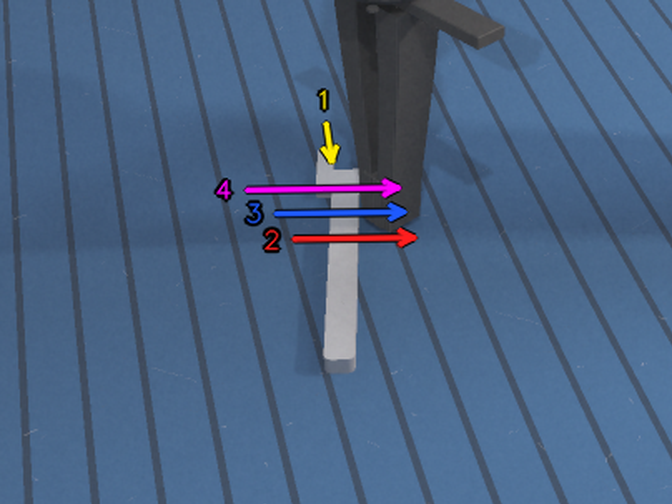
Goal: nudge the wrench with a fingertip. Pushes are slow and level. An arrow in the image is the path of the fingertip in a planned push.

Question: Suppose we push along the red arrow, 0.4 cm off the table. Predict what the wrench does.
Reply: It slides, and turns clockwise by about 30° (seen from above).
